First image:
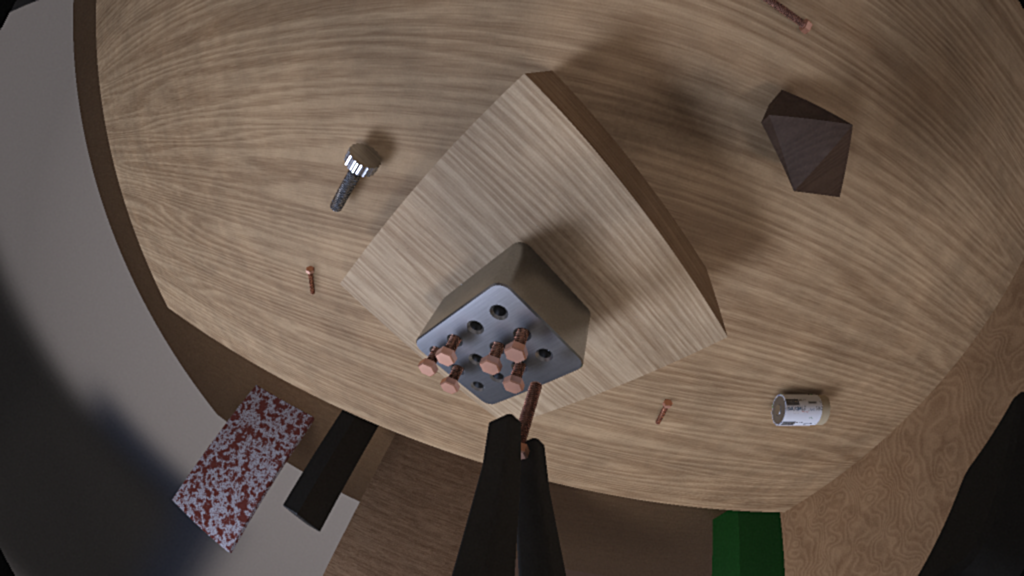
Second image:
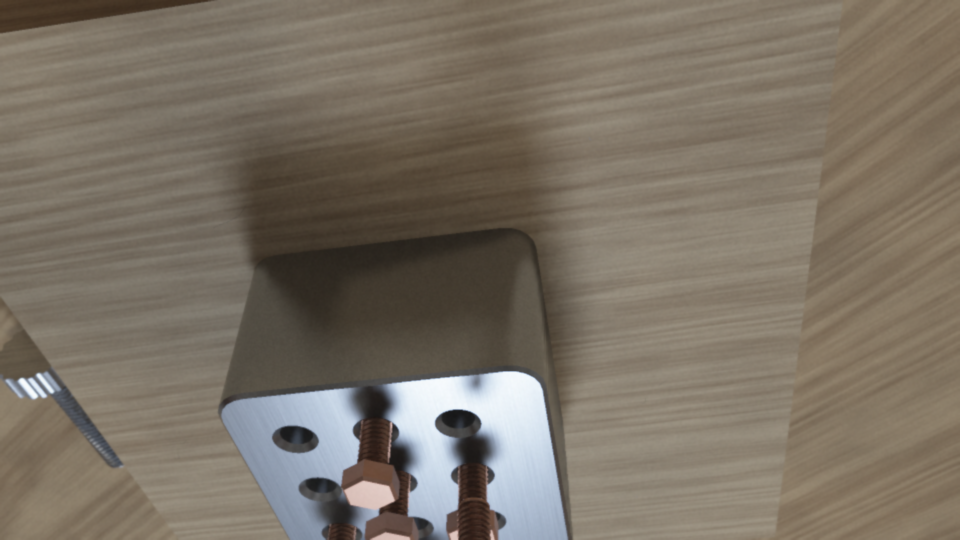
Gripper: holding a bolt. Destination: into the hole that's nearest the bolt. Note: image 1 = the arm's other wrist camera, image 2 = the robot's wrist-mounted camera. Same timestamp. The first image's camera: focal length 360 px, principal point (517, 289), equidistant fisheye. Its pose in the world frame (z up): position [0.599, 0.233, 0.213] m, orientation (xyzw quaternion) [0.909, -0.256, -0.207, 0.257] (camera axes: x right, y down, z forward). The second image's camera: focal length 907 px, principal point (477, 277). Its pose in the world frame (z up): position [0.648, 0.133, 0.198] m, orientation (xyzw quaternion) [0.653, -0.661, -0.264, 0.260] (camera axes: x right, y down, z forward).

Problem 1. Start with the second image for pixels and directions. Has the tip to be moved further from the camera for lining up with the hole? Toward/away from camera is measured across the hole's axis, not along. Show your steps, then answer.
The second image: tip at (473, 505), hole at (458, 423)
The first image: tip at (536, 384), hole at (544, 355)
Let g be the gap along the axis, d the offset away from the second image's camera, and s the offset to the right in the second image
s ≈ 3.0 mm
In the second image it looks 14.4 mm out along the axis: 0.8 g + 0.61 d - 0.01 s = 14.4
In the first image it looks 0.1 mm across the axis (right is positive): -0.74 d + 0.67 s = 0.1
Solving: g = 16.1 mm, d = 2.6 mm
Final answer: No

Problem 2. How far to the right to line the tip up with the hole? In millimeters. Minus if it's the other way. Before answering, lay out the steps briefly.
Tip at (473, 505), hole at (458, 423)
Gap along the axis ≈ 16.1 mm
Pushed straight in, it lands at (473, 432)
Its miss has a component of 16.0 px to the right
Scale that way ≈ 5.25 px/mm
Offset = 16.0 / 5.25 = 3.0 mm
Final answer: -3.0
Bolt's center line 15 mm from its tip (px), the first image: (528, 410)
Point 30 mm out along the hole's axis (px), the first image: (530, 403)
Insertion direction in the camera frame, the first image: [0.24, -0.57, 0.78]
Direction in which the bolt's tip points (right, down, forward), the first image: [0.26, -0.59, 0.76]
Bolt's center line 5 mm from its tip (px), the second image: (474, 530)
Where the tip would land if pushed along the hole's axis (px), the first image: (542, 360)
